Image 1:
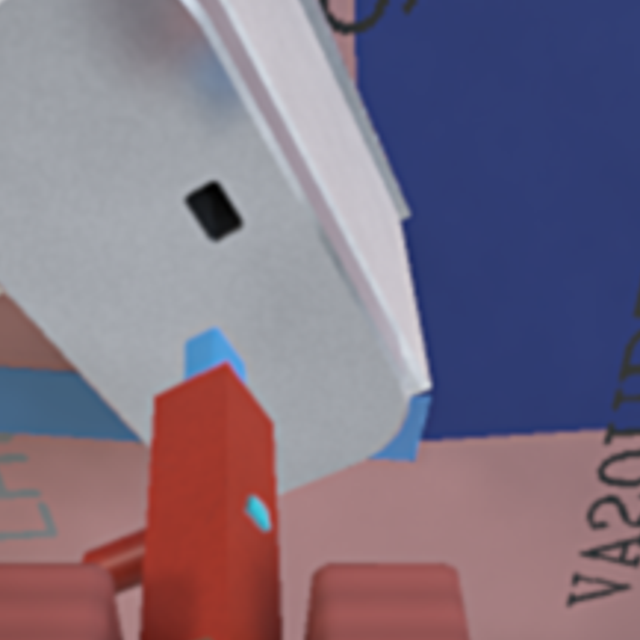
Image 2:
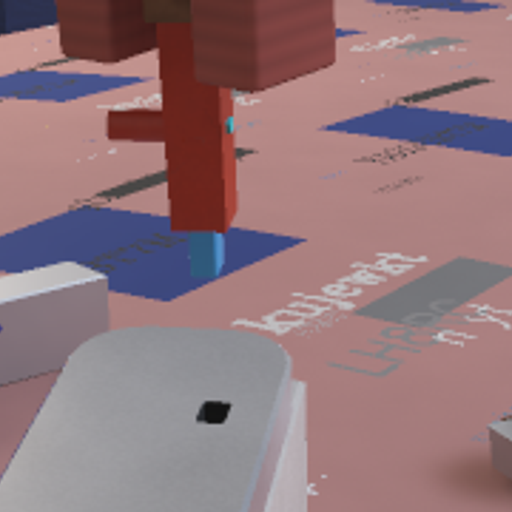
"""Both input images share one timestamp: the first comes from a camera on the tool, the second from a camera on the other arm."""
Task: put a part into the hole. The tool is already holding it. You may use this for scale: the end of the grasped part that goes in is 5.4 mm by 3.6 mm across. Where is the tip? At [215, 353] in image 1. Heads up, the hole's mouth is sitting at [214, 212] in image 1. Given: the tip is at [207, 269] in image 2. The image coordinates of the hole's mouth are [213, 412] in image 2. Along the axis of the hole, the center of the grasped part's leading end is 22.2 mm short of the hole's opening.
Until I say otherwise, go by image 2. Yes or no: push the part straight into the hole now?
Yes. It's lined up and straight, so slide it straight in.
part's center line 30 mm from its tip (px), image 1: [213, 630]
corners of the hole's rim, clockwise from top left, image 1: [183, 198], [215, 179], [244, 225], [213, 242]
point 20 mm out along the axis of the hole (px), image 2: [207, 284]
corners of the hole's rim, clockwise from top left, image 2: [204, 401], [230, 403], [223, 423], [196, 421]
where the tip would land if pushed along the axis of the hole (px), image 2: [214, 412]
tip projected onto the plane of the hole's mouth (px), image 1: [215, 211]
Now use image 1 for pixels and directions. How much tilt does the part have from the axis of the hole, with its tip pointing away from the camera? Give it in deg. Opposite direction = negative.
0
